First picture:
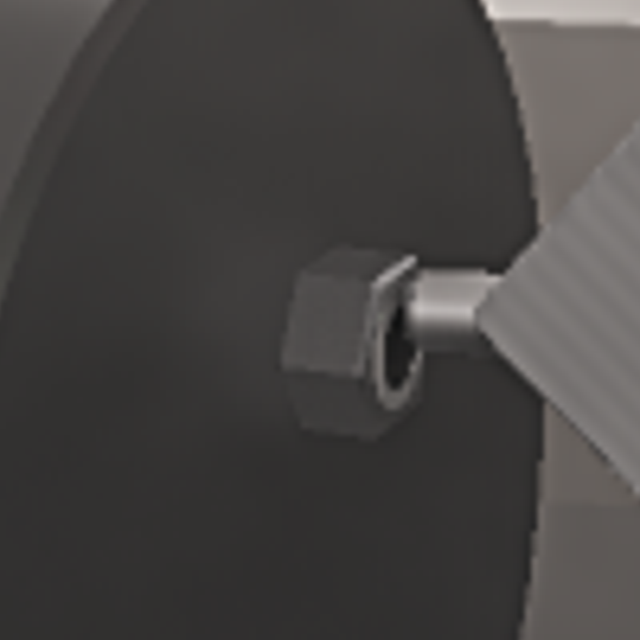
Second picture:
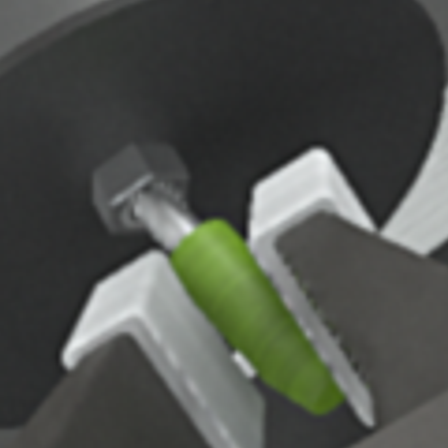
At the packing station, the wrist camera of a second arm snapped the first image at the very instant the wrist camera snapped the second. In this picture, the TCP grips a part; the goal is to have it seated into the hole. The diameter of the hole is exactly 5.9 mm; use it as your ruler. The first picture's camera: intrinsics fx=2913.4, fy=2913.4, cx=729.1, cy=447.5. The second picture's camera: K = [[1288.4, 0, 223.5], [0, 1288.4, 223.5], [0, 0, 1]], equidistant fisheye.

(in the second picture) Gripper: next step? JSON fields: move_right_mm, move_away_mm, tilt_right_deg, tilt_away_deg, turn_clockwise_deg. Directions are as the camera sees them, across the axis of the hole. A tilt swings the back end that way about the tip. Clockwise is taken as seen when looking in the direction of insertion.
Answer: {"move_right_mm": -0.2, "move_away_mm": 2.6, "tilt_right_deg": -11, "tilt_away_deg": 3, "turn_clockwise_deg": 0}
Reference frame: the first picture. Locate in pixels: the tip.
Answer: (409, 310)
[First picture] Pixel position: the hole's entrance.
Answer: (399, 347)
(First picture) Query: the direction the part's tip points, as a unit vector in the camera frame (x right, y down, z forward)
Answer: [-0.99, -0.06, 0.09]
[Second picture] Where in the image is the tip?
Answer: (148, 198)
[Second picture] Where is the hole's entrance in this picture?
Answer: (151, 205)
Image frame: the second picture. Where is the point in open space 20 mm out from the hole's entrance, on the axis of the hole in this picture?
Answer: (221, 325)
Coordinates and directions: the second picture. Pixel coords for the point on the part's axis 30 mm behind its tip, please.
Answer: (296, 353)
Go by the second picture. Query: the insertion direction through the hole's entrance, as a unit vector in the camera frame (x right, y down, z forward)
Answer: [-0.45, -0.74, 0.50]
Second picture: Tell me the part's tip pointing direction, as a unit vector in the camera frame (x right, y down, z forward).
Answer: [-0.60, -0.61, 0.52]
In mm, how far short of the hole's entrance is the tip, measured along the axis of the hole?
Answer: 0.5 mm
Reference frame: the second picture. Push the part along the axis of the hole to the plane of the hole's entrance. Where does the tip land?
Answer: (146, 195)
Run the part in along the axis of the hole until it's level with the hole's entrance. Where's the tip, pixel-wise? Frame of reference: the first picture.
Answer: (402, 309)
